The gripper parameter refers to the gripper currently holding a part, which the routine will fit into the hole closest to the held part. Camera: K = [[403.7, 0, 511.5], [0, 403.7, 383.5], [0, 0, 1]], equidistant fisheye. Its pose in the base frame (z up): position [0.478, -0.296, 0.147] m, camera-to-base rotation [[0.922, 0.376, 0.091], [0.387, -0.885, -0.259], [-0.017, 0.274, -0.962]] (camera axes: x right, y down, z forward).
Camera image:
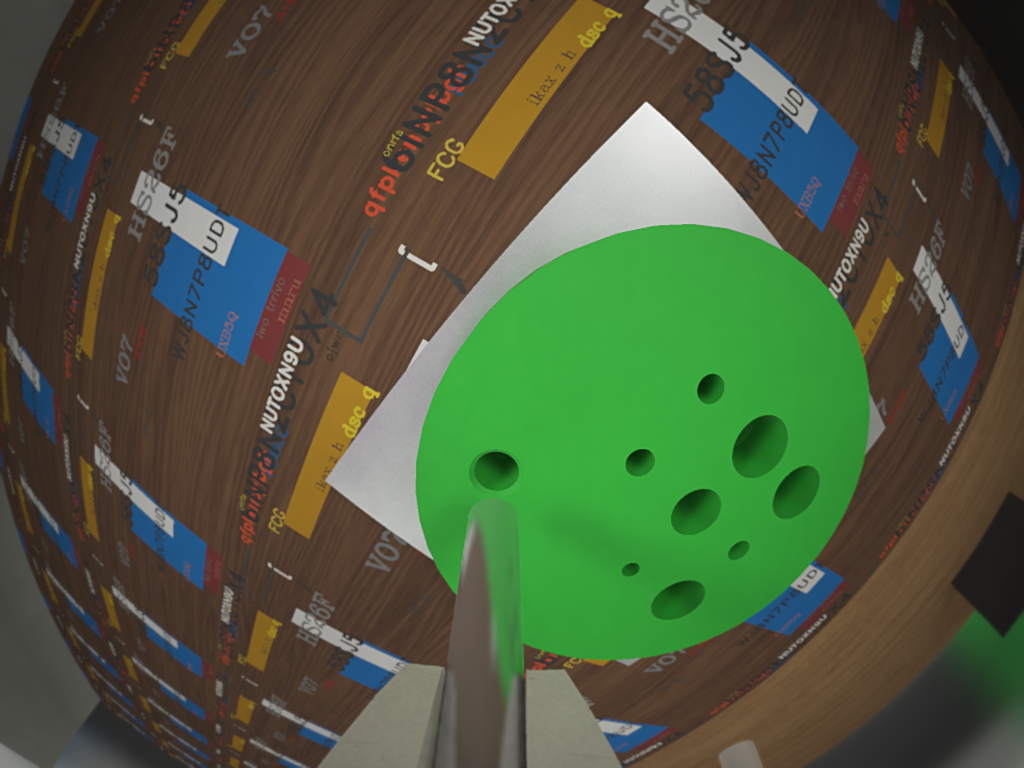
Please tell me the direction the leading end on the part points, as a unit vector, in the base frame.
[-0.02, -0.01, -1.00]
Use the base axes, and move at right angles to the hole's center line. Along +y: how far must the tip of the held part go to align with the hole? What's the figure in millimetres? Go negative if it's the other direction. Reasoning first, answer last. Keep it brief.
Move right ≈ -0.5 mm, along [0.96, 0.29, 0.00]
Move to the far side ≈ -4.0 mm, along [0.29, -0.96, 0.00]
y: -0.5 × 0.29 + -4.0 × -0.96 = 3.7 mm
Final answer: 3.7
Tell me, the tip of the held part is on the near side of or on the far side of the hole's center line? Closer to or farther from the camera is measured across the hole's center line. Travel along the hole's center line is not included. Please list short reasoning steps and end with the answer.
Leading end at (493, 516), hole at (496, 473)
Gap along the axis ≈ 15.2 mm
Pushed straight in, it lands at (496, 486)
Its miss has a component of 12.2 px to the far side
Scale that way ≈ 3.02 px/mm
Offset = 12.2 / 3.02 = 4.0 mm
Final answer: far side
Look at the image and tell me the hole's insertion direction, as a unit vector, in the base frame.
[0.00, 0.00, -1.00]
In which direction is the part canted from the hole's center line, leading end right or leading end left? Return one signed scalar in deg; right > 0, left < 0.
-1
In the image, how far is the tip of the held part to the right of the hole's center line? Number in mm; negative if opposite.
0.5
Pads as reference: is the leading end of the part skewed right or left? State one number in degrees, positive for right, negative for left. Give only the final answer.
-1
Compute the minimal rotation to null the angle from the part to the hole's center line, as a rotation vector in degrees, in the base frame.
[0, -1, 0]
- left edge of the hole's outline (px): (473, 471)
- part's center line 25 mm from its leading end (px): (489, 583)
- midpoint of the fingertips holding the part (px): (485, 678)
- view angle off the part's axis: 35 degrees
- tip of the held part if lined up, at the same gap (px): (493, 502)
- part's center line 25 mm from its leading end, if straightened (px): (487, 583)
